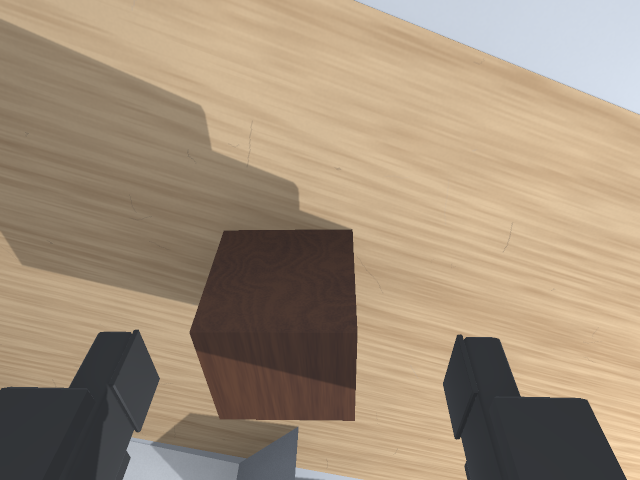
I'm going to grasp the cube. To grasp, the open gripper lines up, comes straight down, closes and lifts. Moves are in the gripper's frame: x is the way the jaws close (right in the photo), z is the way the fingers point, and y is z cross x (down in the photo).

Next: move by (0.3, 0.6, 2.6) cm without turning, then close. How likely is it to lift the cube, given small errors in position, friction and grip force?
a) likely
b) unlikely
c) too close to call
a
